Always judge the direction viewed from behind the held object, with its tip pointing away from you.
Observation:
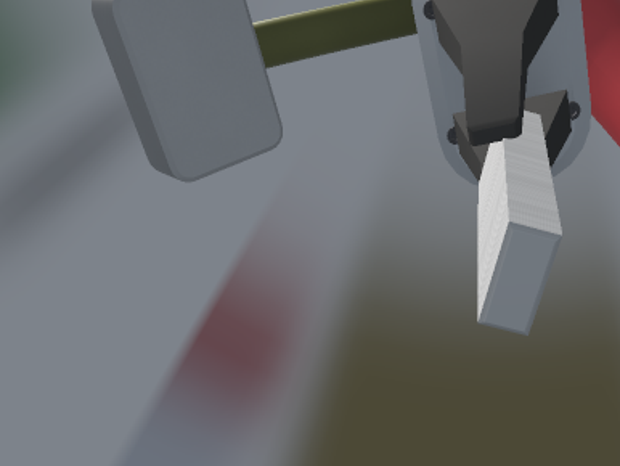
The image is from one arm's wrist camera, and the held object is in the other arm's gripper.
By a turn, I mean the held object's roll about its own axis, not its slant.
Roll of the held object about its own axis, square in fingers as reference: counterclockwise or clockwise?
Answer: counterclockwise

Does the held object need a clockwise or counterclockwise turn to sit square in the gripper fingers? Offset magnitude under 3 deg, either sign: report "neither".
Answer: clockwise
